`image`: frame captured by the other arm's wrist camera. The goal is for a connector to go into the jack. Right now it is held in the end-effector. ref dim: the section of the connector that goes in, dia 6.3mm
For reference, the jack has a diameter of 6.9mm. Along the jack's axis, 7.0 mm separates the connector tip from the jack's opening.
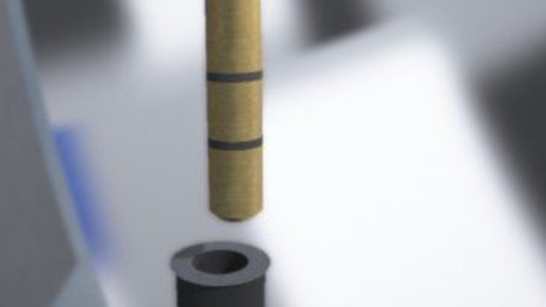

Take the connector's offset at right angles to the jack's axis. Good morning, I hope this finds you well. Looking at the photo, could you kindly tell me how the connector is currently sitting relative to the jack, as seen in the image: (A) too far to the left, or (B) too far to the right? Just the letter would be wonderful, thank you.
B
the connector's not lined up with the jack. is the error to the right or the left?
to the right
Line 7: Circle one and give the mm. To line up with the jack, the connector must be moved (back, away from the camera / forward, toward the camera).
Back, away from the camera, 1.4 mm
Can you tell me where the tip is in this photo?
(236, 215)
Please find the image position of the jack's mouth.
(220, 261)
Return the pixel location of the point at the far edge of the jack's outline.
(220, 249)
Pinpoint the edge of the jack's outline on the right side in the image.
(248, 261)
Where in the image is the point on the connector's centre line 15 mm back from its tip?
(234, 91)
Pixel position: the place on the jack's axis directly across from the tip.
(219, 211)
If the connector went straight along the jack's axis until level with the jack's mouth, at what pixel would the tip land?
(236, 266)
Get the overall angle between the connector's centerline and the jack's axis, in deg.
0
